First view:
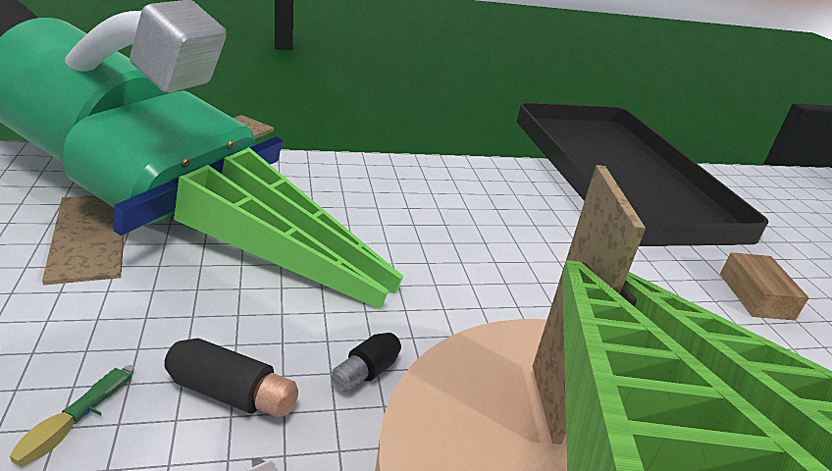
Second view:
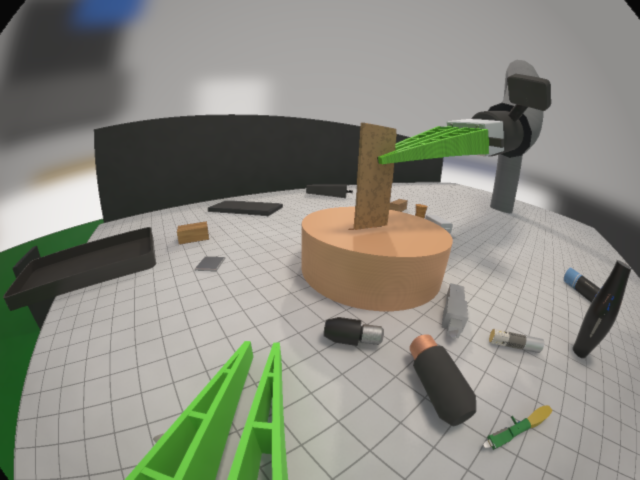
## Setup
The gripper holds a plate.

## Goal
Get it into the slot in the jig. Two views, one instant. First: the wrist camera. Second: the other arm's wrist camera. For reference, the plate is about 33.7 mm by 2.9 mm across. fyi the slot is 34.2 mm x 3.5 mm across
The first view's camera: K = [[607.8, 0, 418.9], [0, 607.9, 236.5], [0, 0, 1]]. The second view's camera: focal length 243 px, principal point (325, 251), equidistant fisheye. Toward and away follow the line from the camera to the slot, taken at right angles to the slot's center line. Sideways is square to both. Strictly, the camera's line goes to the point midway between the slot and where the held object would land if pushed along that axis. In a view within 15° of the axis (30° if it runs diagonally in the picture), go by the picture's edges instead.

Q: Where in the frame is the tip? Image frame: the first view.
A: (545, 403)

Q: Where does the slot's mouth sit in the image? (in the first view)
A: (573, 418)

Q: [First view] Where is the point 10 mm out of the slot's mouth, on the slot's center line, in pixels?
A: (581, 398)

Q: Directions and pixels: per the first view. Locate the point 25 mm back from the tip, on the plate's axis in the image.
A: (564, 348)

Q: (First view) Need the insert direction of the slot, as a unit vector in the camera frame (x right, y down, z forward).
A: [-0.13, 0.84, 0.53]

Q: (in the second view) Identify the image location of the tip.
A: (371, 227)

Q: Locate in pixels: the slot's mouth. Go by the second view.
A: (365, 227)

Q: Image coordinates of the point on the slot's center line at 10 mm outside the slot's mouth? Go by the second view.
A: (366, 216)

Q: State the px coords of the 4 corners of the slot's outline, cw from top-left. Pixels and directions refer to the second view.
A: (347, 228), (380, 225), (382, 226), (349, 230)

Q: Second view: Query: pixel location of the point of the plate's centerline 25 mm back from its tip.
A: (374, 196)

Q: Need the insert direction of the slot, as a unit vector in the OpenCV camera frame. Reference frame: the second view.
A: [-0.04, 0.91, 0.40]

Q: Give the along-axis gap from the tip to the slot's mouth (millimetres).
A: 3.9 mm

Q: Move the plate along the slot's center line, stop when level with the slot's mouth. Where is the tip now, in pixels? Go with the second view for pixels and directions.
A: (370, 231)

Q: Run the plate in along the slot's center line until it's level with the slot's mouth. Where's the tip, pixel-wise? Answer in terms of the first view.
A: (543, 411)

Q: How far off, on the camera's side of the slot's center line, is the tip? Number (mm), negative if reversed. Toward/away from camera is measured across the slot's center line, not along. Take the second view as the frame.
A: 9.2

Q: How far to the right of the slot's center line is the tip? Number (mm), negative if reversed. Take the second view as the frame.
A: 4.6

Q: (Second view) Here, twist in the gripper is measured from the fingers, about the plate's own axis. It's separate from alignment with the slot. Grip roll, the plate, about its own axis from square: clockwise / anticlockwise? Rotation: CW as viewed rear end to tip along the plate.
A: anticlockwise

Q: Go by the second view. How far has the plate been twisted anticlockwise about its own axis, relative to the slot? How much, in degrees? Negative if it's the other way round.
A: 4

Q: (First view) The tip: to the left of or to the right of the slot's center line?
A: left

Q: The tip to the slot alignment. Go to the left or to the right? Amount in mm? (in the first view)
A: right, 10.0 mm
